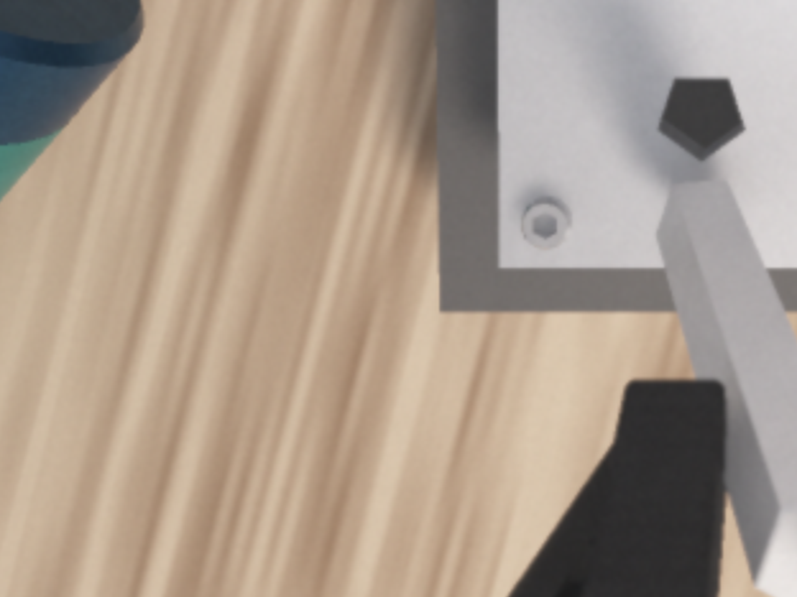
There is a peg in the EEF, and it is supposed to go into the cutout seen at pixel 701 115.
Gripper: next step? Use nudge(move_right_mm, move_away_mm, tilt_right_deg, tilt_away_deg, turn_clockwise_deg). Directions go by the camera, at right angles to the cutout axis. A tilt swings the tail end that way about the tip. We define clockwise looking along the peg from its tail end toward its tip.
nudge(-2.7, -9.4, -15, -4, 0)
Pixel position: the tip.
(699, 216)
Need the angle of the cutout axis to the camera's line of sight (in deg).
14°
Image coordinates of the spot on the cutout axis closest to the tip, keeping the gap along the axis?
(697, 127)
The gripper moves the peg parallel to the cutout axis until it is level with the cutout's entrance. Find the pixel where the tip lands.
(703, 200)
